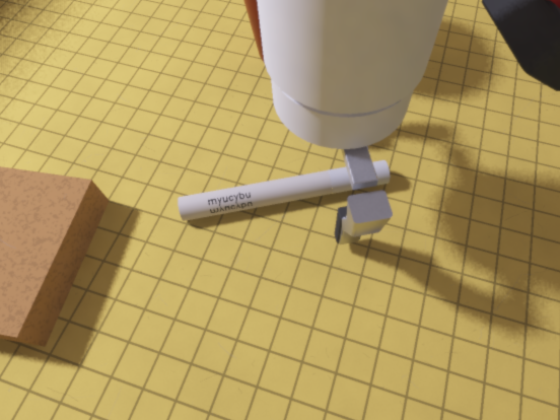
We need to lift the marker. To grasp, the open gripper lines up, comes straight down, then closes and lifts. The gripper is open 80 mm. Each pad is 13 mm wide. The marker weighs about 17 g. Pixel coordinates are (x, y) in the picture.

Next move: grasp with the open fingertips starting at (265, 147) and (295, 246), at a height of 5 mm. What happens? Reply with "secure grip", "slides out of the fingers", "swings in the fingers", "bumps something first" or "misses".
secure grip
